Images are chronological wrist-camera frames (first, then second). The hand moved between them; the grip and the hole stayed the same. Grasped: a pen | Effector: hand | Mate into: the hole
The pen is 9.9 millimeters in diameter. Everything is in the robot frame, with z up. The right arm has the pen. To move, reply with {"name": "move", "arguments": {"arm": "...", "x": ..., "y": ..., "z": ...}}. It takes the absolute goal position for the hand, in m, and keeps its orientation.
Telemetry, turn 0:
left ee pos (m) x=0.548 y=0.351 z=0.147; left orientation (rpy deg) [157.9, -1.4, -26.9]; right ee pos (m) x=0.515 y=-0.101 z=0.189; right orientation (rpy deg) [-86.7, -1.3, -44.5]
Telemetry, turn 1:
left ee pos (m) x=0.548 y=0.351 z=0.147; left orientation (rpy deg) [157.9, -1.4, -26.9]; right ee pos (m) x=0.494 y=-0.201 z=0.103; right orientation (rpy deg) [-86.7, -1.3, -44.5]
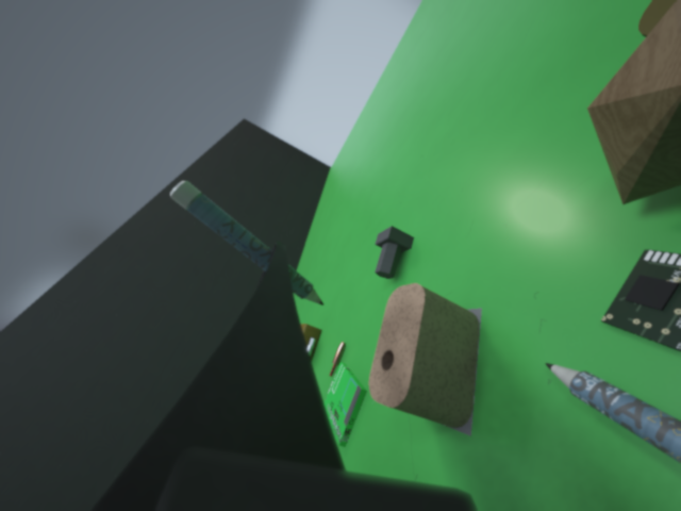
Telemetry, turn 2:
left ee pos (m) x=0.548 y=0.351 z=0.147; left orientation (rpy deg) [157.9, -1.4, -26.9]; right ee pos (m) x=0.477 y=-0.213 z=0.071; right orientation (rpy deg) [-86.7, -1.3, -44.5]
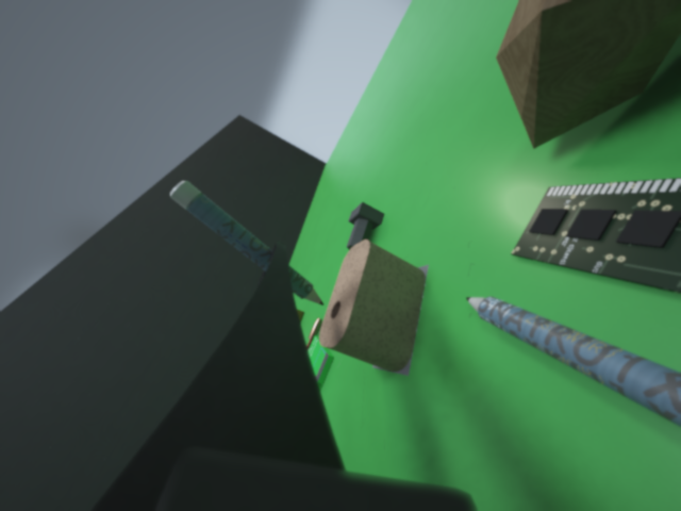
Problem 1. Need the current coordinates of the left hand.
x=0.548 y=0.351 z=0.147
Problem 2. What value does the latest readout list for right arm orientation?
[-86.7, -1.3, -44.5]
